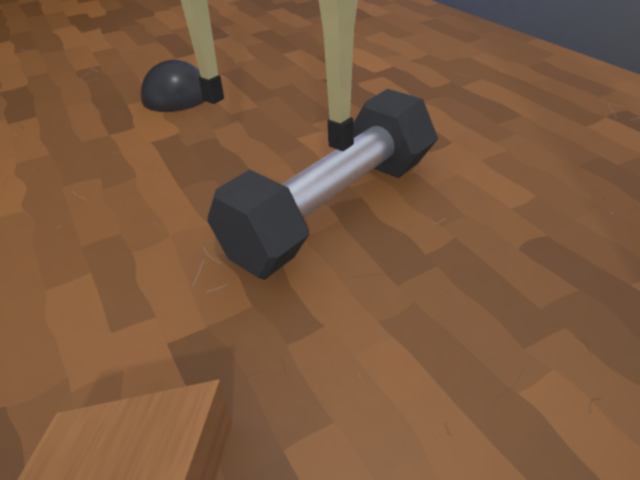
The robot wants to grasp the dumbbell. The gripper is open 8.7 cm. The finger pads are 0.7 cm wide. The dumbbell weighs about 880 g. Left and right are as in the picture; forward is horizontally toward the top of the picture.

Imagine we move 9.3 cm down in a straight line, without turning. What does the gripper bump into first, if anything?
The table
